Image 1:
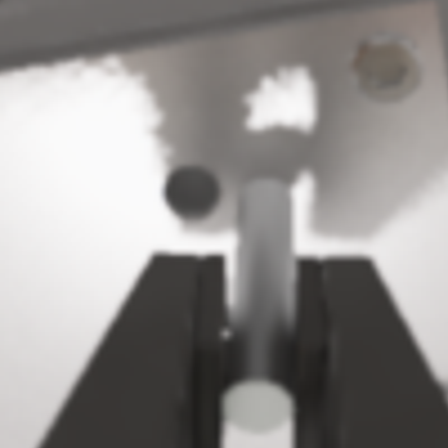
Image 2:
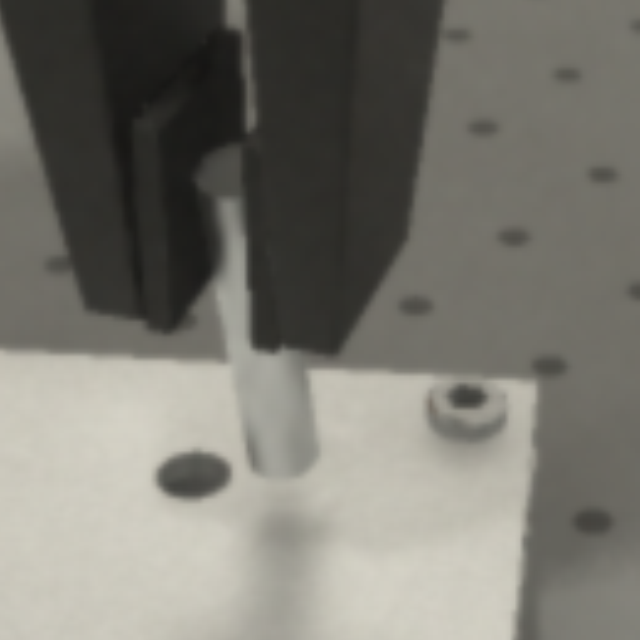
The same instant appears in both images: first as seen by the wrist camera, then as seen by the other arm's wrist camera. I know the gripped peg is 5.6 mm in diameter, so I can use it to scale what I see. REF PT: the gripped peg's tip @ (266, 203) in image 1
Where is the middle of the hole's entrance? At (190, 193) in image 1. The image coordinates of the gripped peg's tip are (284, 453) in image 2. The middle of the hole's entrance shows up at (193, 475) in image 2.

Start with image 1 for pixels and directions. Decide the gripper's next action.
Tilt the gripped peg's rear end 11° toward the viewer, pivoting on its tip. Move the gripped peg 7.4 mm to the left and 1.1 mm away from the viewer. Then slide it straight in.
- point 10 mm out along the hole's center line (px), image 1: (184, 236)
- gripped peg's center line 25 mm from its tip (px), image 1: (258, 375)
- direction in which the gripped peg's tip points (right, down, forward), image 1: [-0.02, -0.46, 0.89]
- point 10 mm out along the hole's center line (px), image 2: (186, 372)
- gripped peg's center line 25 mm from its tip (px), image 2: (242, 215)
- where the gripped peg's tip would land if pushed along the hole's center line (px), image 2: (285, 487)
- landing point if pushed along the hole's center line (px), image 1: (267, 189)
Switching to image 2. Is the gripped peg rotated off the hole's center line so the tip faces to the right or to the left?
right
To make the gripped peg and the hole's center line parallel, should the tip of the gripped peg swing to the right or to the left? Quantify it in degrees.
left, 5°
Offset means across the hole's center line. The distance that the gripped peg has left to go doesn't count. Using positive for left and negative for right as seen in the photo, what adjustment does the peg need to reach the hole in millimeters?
+7.1 mm
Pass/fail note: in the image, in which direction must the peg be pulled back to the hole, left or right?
Left
